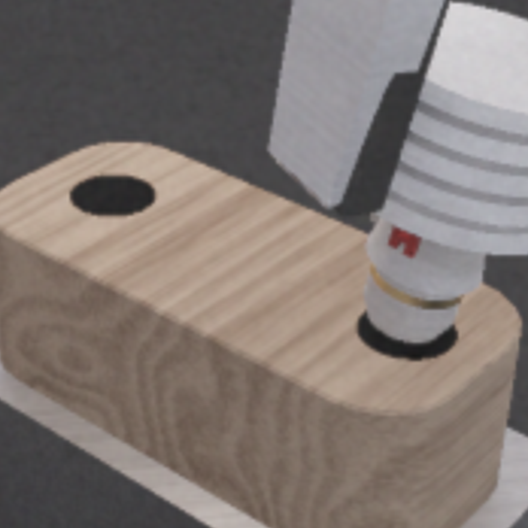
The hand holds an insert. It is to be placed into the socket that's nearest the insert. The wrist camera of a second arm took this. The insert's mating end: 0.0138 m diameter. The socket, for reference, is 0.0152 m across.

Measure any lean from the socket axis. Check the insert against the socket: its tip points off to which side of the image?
Left
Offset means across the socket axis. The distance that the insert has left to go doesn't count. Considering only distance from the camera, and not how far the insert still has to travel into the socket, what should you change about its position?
Move it farther from the camera
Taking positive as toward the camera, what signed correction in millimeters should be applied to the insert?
-2 mm
